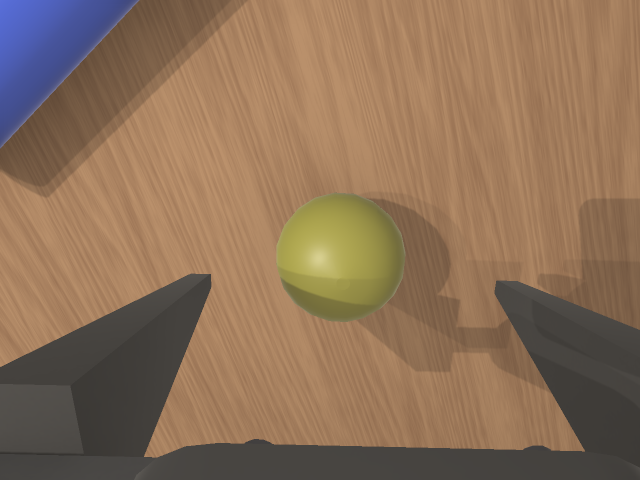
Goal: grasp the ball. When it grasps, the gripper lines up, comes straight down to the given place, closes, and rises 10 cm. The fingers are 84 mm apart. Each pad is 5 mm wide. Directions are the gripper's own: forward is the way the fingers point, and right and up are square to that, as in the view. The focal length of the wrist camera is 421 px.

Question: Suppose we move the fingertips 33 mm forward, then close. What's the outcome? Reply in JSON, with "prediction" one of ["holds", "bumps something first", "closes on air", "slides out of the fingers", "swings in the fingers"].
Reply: {"prediction": "holds"}

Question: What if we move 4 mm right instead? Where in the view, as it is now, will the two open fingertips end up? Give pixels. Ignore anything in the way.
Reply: (225, 280) and (510, 286)

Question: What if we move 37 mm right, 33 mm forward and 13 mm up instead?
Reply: (333, 211) and (567, 216)

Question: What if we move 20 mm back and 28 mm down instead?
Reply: (199, 403) and (507, 410)

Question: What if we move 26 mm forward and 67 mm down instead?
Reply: (237, 406) and (444, 410)
